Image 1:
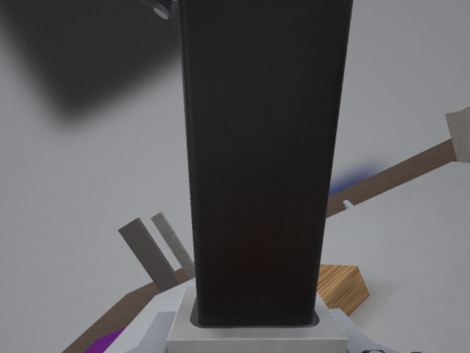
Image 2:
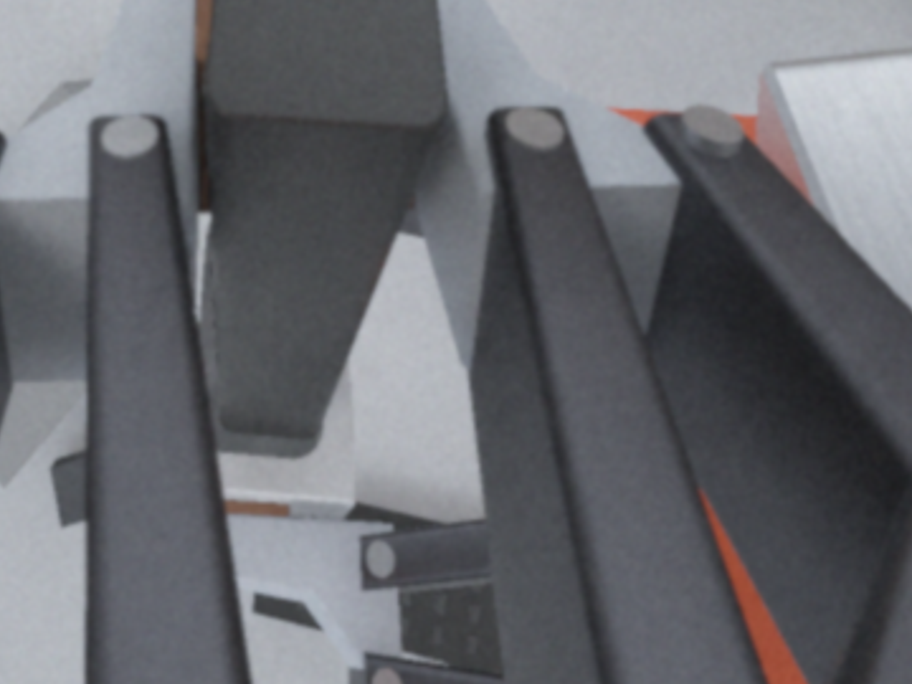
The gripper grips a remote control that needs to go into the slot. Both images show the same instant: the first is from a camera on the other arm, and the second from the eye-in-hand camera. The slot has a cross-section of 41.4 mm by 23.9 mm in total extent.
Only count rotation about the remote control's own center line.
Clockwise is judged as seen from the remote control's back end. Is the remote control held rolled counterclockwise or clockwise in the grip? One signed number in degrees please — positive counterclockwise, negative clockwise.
-5

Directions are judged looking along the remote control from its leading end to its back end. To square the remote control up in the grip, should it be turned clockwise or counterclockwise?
Clockwise

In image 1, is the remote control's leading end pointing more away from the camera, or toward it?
Away

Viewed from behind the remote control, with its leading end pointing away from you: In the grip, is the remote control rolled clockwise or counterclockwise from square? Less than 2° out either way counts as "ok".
Clockwise

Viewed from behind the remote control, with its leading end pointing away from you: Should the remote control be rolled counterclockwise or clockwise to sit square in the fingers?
Counterclockwise
